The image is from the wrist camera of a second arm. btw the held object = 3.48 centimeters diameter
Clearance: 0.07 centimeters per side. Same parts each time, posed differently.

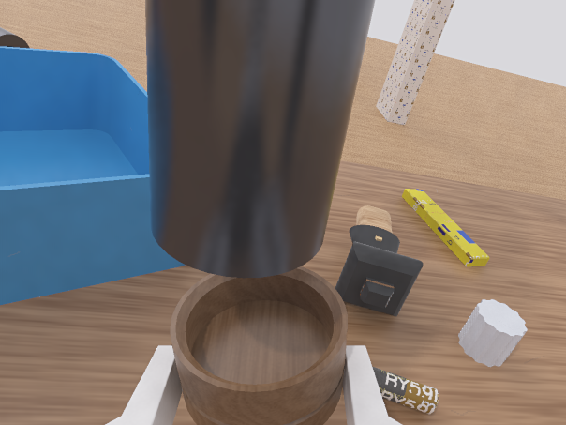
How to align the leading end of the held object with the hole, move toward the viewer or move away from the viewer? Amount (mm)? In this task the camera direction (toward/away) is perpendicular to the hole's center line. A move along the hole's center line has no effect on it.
Away, 2.1 mm
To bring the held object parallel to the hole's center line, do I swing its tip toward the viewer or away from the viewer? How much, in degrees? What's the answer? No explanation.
Away, 1°
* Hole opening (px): [259, 316]
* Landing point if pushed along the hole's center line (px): [248, 323]

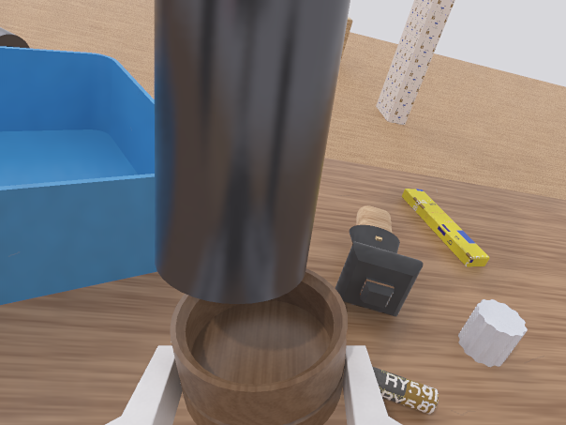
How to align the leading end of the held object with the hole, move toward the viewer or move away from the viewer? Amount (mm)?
Toward, 5.1 mm
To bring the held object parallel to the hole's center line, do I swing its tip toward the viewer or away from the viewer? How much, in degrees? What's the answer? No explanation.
Away, 7°
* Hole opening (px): [259, 316]
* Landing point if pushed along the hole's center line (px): [236, 303]

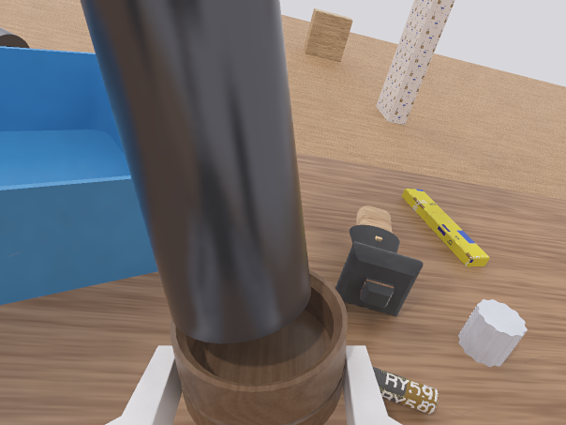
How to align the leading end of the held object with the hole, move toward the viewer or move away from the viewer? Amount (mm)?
Toward, 5.1 mm
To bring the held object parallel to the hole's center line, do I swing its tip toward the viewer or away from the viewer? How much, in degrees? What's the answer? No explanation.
Away, 8°
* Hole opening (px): [259, 316]
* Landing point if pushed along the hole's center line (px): [242, 303]

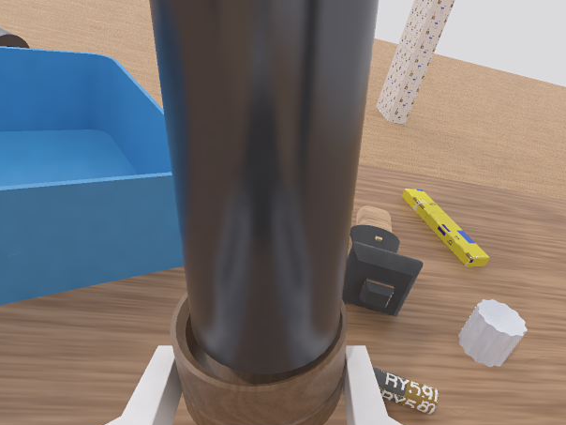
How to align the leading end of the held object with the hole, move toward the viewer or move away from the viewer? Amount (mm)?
Away, 1.9 mm
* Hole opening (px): [259, 316]
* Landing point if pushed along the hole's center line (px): [266, 321]

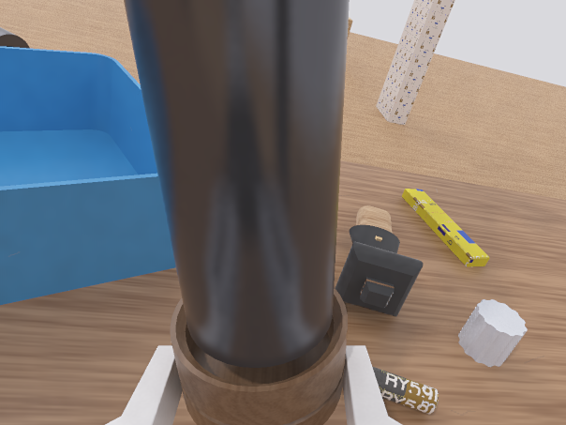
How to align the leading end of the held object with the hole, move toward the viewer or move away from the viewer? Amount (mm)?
0.0 mm
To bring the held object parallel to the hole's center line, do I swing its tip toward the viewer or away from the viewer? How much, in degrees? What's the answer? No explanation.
0°
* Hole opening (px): [259, 316]
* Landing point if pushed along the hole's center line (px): [260, 316]

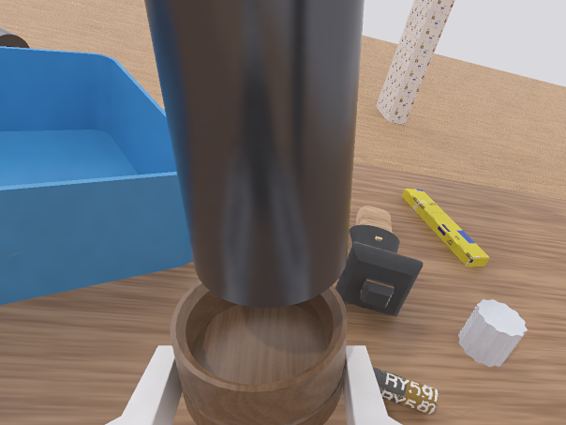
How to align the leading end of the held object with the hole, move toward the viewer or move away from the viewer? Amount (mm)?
Toward, 3.0 mm
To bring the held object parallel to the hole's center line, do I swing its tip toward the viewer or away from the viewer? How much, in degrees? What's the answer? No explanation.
Toward, 1°
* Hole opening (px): [259, 316]
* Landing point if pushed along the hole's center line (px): [273, 306]

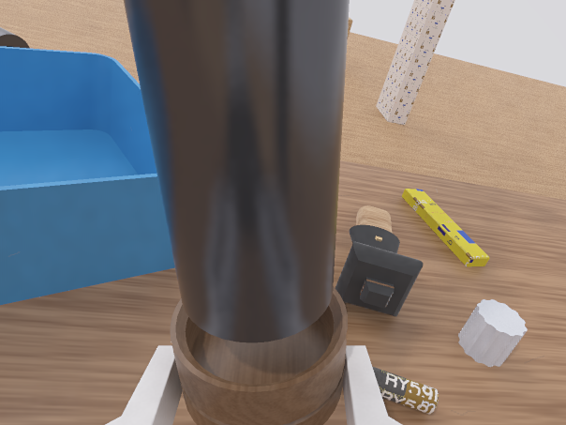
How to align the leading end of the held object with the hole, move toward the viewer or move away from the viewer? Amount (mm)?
0.0 mm
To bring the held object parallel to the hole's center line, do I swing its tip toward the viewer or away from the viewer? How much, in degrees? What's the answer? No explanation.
0°
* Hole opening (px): [259, 316]
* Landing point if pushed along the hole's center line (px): [259, 316]

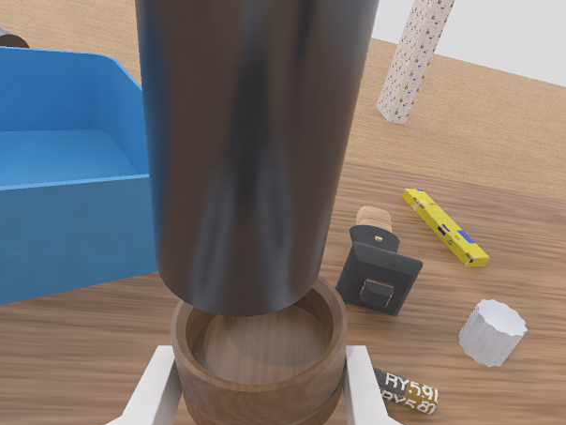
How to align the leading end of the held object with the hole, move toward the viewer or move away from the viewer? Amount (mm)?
Away, 1.7 mm
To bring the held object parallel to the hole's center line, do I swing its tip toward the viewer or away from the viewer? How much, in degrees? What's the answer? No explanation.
Toward, 5°
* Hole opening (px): [259, 316]
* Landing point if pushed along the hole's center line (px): [246, 322]
